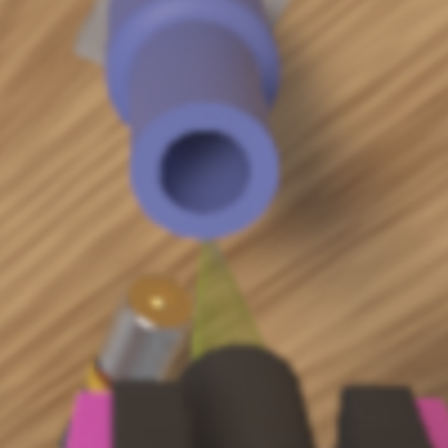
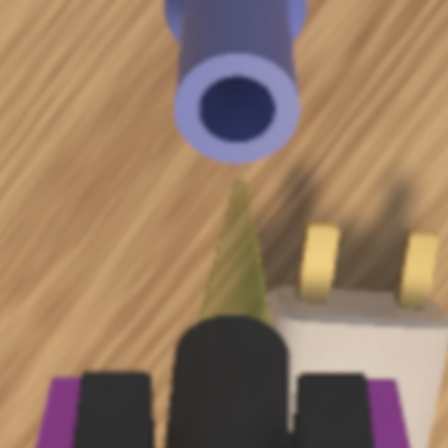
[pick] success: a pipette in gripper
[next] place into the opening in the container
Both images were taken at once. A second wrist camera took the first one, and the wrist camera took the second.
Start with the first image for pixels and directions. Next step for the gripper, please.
It's lined up and straight, so push it straight in.
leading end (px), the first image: [209, 246]
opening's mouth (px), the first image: [204, 171]
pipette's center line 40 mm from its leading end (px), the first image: [242, 432]
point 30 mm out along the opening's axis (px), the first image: [216, 277]
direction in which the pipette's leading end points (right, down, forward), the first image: [-0.02, -0.58, 0.81]
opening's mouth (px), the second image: [237, 109]
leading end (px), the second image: [240, 185]
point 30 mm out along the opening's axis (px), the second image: [238, 227]
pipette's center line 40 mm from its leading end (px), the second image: [230, 394]
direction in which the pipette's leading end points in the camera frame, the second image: [0.07, -0.51, 0.86]
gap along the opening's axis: 21 mm
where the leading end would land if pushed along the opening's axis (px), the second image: [239, 107]
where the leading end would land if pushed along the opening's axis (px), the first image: [201, 175]
